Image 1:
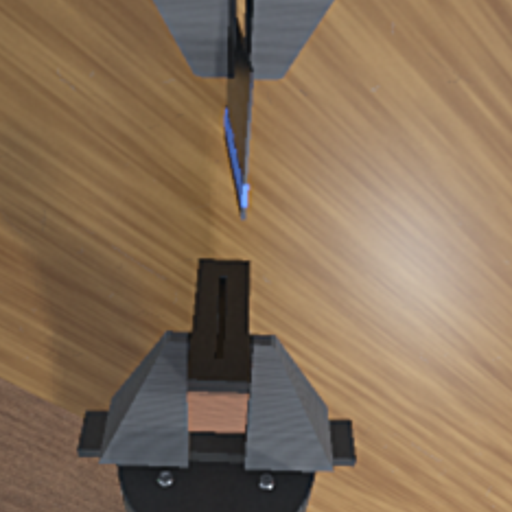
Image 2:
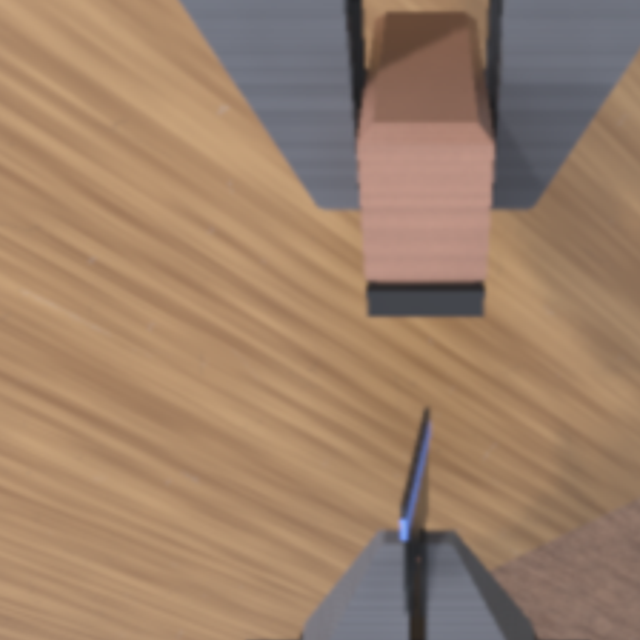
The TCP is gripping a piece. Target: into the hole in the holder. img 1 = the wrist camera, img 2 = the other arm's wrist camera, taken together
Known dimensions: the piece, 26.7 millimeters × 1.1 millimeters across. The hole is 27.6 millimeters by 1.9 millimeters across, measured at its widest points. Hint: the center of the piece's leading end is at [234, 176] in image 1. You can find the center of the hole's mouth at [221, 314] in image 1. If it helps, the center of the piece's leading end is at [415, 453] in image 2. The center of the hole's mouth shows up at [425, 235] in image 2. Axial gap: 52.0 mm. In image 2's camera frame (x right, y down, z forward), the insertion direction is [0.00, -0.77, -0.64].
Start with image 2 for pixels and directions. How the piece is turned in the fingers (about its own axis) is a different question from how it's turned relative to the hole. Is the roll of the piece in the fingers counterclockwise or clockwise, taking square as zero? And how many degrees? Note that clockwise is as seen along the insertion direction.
Counterclockwise, 10 degrees

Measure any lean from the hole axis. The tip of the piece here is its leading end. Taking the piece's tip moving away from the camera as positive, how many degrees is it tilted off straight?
2°

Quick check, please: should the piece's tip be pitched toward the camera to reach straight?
Yes

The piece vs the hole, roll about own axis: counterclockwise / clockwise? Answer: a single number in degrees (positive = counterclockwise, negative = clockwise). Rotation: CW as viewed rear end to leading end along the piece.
+10

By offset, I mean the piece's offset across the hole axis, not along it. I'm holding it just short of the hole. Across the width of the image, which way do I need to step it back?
To the right.

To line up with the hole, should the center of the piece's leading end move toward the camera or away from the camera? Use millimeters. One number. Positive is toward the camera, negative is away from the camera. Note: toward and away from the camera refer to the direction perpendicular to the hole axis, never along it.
-0.2

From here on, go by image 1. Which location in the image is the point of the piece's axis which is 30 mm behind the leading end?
[239, 61]

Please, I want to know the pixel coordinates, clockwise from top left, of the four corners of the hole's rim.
[220, 276], [226, 276], [222, 358], [215, 357]

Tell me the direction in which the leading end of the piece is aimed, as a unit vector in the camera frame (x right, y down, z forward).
[-0.04, 0.73, 0.68]

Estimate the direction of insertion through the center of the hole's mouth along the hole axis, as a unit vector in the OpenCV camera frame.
[-0.04, 0.76, 0.65]

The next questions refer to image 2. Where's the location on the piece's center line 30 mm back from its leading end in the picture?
[416, 545]

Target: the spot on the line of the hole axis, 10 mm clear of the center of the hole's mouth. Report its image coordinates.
[425, 285]

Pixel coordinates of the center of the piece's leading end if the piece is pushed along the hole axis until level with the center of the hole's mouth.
[413, 236]

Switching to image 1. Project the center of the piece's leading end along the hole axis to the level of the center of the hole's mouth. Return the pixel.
[228, 315]

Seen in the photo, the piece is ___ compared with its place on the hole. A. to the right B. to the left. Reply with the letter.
A

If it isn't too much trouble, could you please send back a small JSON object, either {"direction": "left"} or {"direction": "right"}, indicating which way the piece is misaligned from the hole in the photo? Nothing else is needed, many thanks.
{"direction": "right"}

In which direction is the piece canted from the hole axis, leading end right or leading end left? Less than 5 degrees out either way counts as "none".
none
